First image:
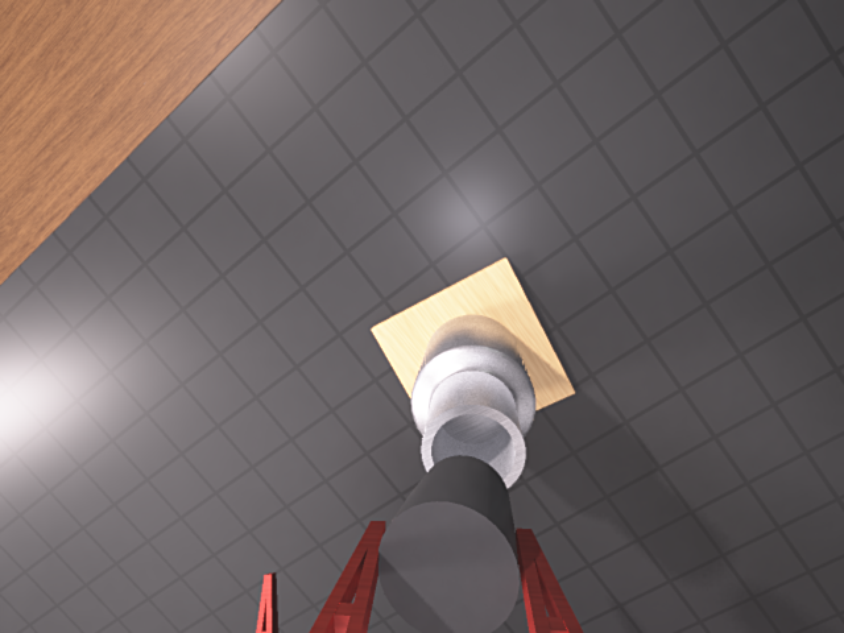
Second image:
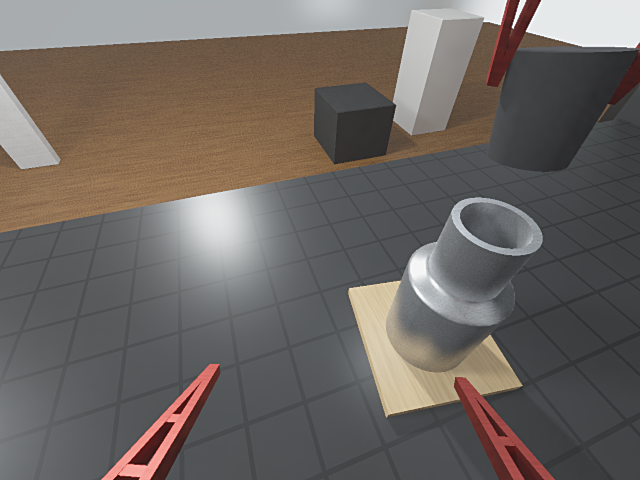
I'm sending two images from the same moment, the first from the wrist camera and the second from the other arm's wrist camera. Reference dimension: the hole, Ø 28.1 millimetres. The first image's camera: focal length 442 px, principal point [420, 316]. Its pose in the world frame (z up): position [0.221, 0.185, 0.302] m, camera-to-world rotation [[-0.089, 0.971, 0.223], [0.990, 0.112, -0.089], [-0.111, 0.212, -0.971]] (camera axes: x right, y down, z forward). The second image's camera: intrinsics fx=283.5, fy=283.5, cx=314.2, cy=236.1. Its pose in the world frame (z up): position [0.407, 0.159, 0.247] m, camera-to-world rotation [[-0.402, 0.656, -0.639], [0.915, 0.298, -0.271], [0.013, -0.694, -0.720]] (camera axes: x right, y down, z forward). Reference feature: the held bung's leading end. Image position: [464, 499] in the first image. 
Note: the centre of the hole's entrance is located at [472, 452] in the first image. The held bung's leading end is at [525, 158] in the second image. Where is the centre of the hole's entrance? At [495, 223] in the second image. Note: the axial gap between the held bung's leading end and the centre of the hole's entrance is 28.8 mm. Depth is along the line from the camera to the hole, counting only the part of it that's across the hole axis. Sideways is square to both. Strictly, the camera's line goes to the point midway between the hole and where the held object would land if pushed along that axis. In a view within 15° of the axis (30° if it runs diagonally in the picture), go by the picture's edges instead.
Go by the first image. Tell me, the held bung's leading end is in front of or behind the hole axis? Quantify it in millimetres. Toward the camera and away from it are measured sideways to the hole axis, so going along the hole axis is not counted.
2 mm in front
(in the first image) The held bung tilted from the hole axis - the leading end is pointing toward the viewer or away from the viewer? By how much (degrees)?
9° away
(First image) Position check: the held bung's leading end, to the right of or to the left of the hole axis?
Left
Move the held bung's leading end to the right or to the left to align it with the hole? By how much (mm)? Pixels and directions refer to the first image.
2 mm right
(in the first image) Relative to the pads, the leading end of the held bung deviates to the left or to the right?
Right
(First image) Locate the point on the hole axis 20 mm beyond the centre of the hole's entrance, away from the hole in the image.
[473, 488]
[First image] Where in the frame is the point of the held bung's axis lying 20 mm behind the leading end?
[454, 539]
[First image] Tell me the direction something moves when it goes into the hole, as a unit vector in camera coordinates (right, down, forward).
[0.11, -0.21, 0.97]
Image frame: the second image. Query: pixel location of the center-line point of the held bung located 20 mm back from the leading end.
[551, 95]
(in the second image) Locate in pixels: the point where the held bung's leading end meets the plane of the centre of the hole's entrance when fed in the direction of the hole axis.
[488, 218]
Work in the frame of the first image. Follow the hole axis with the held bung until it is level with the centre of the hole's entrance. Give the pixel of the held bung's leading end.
[465, 446]
